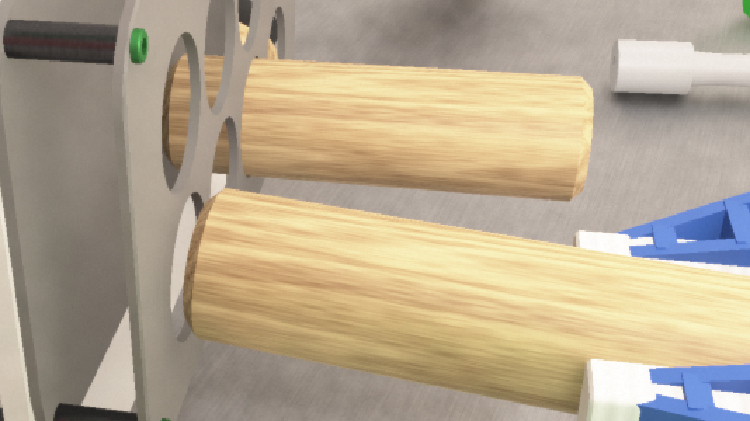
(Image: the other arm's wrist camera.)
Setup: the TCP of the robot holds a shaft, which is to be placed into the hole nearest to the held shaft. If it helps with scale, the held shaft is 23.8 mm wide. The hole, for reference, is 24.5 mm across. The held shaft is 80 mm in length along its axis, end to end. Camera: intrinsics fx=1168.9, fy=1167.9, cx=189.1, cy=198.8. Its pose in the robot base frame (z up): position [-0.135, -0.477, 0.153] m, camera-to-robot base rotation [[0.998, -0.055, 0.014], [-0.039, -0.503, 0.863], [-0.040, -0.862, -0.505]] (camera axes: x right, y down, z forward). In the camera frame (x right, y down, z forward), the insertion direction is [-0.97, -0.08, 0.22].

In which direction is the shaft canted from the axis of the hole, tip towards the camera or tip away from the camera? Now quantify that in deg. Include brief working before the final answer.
If it were straight, the shaft would be seen about 78° from end-on
It's seen about 77° from end-on
Its tail end leans 78 - 77 = 1° towards the camera, so its tip points away from the camera
Answer: 1° away
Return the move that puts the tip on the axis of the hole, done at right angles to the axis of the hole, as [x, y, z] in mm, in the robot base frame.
[1.2, 4.2, -4.4]
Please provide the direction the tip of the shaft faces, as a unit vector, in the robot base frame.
[-0.94, 0.33, 0.06]
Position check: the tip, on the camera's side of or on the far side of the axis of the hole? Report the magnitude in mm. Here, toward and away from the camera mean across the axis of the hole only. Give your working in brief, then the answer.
Tip at (201,261), hole at (189,267)
Gap along the axis ≈ 3.1 mm
Pushed straight in, it lands at (182,259)
Its miss has a component of 8.3 px towards the camera
Scale that way ≈ 1.37 px/mm
Offset = 8.3 / 1.37 = 6.1 mm
Answer: 6.1 mm to the camera's side
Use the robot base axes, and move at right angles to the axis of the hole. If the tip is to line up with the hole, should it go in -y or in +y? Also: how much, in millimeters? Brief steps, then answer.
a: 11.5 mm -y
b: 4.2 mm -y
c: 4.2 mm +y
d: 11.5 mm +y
Move down in the image ≈ 1.1 mm, along [-0.15, -0.54, -0.83]
Move away from the camera ≈ 6.1 mm, along [0.22, 0.79, -0.56]
y: 1.1 × -0.54 + 6.1 × 0.79 = 4.2 mm
Answer: c
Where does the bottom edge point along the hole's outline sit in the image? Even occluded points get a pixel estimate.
(182,342)
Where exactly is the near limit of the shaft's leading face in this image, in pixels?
(186,259)
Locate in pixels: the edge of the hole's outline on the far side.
(204,268)
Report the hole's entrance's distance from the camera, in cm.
18.9 cm
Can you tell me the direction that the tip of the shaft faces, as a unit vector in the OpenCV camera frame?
[-0.96, -0.16, 0.24]
